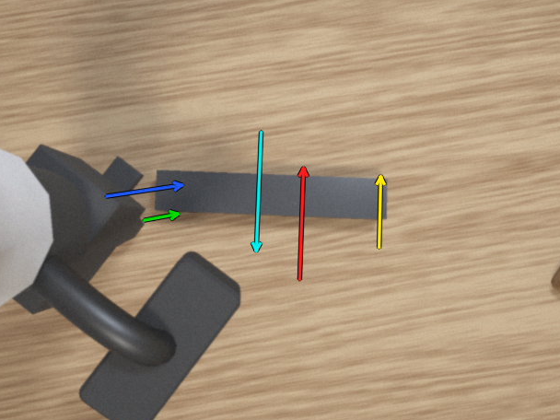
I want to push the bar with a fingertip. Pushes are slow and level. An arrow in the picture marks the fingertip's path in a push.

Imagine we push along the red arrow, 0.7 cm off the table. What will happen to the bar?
It slides, and turns counterclockwise by about 30° (seen from above).
